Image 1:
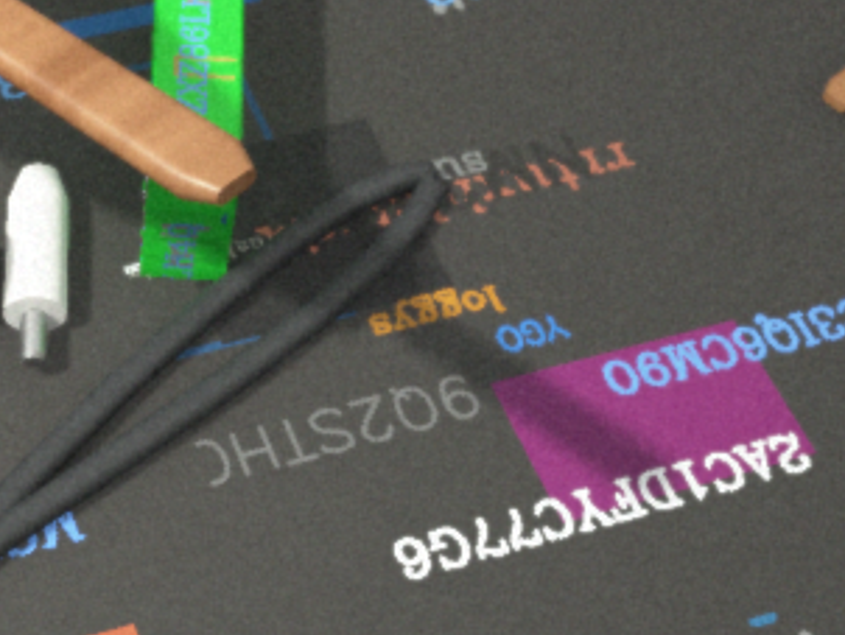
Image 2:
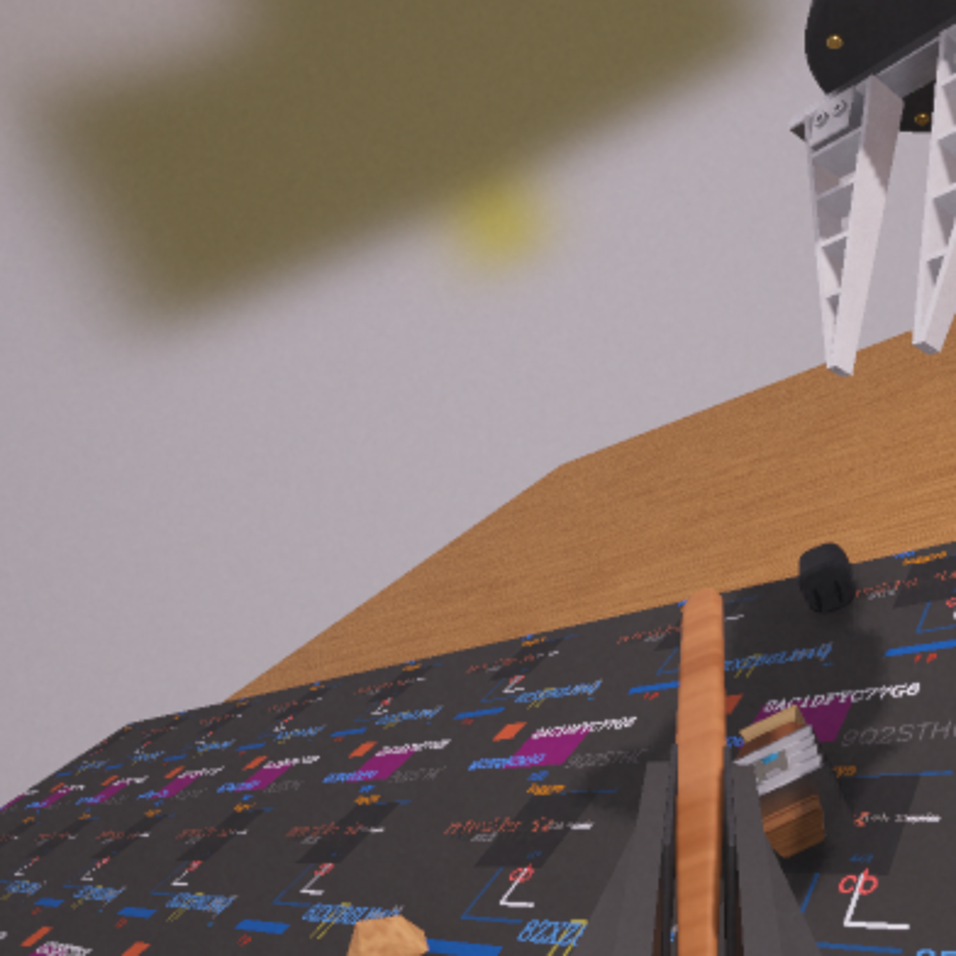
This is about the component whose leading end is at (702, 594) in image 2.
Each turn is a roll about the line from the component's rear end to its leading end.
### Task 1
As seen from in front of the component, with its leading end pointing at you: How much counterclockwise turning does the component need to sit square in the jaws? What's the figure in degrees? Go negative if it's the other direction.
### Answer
28

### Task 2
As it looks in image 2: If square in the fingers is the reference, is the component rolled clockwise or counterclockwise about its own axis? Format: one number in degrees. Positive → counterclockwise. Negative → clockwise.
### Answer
28

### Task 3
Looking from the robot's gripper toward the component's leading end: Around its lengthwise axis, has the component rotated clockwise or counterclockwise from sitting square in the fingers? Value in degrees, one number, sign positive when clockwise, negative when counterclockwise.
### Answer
-28

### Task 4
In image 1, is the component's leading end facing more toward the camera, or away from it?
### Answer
toward

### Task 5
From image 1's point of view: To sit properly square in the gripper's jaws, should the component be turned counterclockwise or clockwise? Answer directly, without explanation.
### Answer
counterclockwise
